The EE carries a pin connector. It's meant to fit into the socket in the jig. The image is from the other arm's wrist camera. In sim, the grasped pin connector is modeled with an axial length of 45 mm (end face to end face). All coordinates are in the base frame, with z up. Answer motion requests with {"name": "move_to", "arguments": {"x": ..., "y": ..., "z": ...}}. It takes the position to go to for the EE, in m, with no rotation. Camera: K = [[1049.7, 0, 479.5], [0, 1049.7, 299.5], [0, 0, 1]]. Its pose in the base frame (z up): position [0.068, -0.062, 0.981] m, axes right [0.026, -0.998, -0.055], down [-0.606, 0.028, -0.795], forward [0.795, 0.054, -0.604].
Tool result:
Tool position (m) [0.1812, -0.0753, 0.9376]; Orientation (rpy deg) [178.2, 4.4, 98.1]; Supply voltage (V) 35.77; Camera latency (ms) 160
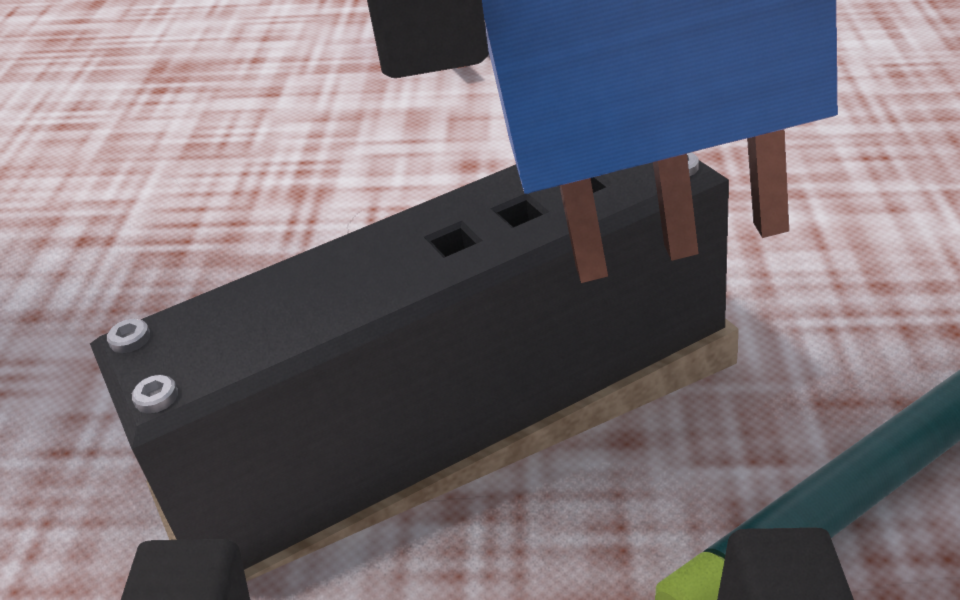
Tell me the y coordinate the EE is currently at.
-0.0753
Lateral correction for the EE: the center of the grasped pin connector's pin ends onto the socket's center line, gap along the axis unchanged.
{"name": "move_to", "arguments": {"x": 0.2070, "y": -0.0533, "z": 0.9371}}
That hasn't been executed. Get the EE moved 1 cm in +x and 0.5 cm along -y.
{"name": "move_to", "arguments": {"x": 0.1912, "y": -0.0803, "z": 0.9376}}
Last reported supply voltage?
35.77 V
